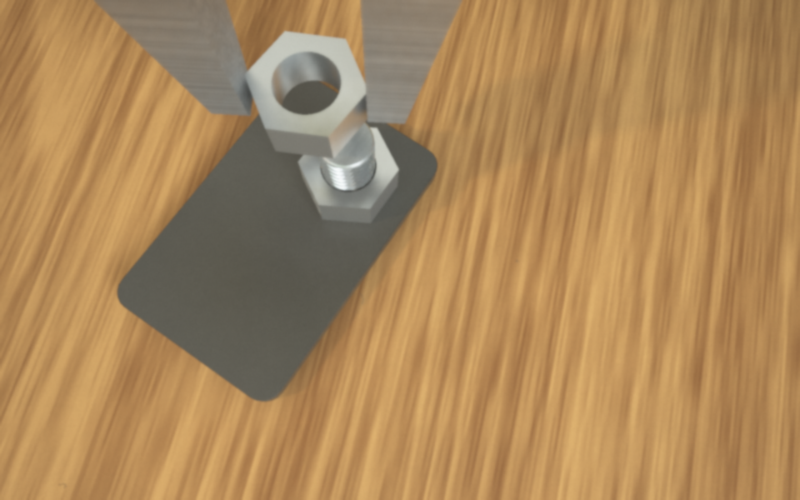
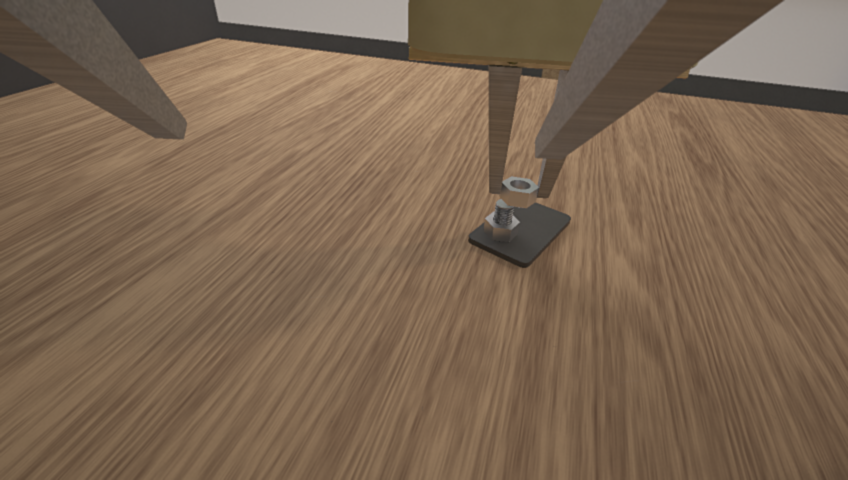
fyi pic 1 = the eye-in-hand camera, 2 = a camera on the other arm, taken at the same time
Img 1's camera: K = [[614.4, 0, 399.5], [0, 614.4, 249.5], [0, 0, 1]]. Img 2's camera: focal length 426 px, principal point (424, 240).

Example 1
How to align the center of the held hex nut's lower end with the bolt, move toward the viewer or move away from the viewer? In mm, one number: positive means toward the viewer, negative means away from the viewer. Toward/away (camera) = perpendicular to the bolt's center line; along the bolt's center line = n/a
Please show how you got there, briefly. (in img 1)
Img 1: bottom at (313, 109), bolt at (345, 140)
Img 2: bottom at (517, 199), bolt at (505, 203)
Let g be the gap along the axis, d the offset away from img 1's camera, and s the offset to the right in img 1
s ≈ -5.2 mm
In img 1 it looks 6.5 mm out along the axis: 0.44 g + 0.9 d + 0.04 s = 6.5
In img 2 it looks 3.3 mm out along the axis: 0.86 g - 0.47 d - 0.17 s = 3.3
Solving: g = 5.4 mm, d = 4.8 mm
Answer: 4.8

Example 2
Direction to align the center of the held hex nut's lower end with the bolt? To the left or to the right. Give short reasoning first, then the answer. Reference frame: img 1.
Bottom at (313, 109), bolt at (345, 140)
Gap along the axis ≈ 5.5 mm
Pushed straight on, it lands at (316, 122)
Its miss has a component of 26.0 px to the left
Scale that way ≈ 4.99 px/mm
Offset = 26.0 / 4.99 = 5.2 mm
Answer: Right
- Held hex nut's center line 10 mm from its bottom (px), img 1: (306, 83)
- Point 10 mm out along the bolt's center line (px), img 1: (342, 116)
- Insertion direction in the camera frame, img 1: [-0.03, 0.27, 0.96]
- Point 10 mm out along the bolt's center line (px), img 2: (507, 189)
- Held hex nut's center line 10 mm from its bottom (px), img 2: (520, 184)
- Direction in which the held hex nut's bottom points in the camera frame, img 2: [-0.06, 0.82, 0.57]
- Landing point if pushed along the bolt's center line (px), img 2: (515, 207)
